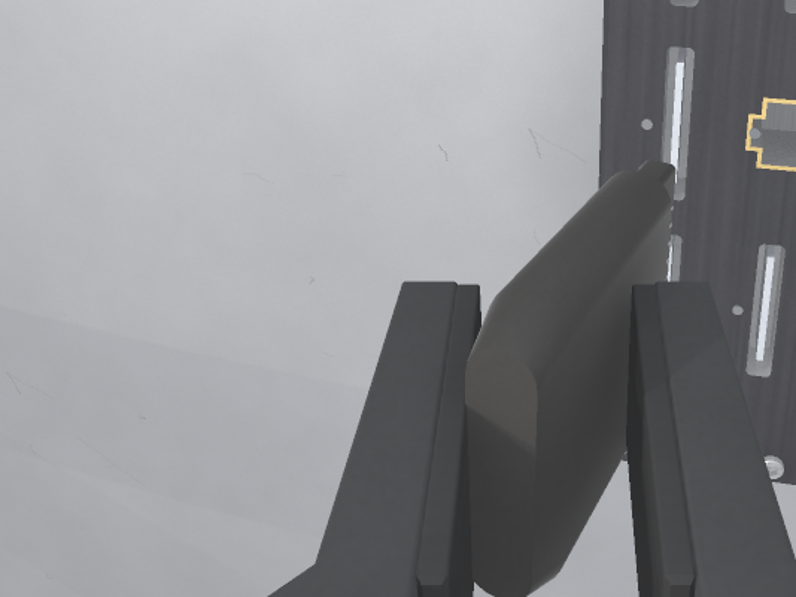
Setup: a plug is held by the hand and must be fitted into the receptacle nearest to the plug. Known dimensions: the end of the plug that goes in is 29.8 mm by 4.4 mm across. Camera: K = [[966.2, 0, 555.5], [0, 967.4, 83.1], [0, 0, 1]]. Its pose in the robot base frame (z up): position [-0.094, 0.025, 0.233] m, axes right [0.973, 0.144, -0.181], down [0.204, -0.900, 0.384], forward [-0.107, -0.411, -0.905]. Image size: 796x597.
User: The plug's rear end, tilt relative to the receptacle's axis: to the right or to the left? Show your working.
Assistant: Tip at (653, 262)
30 mm back along its center line: (568, 383)
If it were straight, that would be at (628, 416)
The difference has a component of 65.4 px to the left
At about 9.28 px/mm, that's 65.4 / 9.28 = 7.0 mm
Its rear end leans asin(7.0 / 30) = 13° that way, so its tip points to the right
Answer: left
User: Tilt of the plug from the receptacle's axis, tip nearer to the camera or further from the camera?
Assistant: further
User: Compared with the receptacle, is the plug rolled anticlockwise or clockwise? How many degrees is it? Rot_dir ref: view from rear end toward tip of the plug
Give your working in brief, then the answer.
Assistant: Across its tip, its midline runs from (638, 258) to (669, 266)
Matched to the receptacle, that would run from (638, 258) to (669, 266)
So it's rolled about 0°
Answer: 0°
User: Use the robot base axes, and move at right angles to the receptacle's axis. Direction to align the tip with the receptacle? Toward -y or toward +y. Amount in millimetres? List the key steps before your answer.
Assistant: Move to the right ≈ 0.1 mm, along [1.00, 0.05, 0.00]
Move further from the camera ≈ 1.0 mm, along [0.05, -1.00, 0.00]
y: 0.1 × 0.05 + 1.0 × -1.0 = -1.0 mm
Answer: -y, 1.0 mm
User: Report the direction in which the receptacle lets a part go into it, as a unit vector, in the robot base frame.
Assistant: [0.00, 0.00, -1.00]
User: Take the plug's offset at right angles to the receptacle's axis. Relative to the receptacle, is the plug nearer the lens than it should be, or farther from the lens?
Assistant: Nearer
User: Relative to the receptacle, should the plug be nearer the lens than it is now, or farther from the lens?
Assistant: Farther
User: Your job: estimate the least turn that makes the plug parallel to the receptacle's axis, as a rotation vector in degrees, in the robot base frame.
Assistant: [3, 14, 0]
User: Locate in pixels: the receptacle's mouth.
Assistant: (676, 126)
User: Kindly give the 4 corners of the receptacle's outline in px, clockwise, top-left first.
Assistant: (667, 46), (694, 48), (684, 201), (658, 198)
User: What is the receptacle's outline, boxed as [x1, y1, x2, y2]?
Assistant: [658, 46, 694, 201]
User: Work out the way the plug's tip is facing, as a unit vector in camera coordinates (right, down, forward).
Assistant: [0.40, -0.28, 0.87]
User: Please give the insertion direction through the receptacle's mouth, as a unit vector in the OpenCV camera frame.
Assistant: [0.18, -0.38, 0.91]
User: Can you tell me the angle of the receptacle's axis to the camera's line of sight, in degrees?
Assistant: 25°
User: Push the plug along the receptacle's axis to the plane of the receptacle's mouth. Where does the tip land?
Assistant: (676, 120)
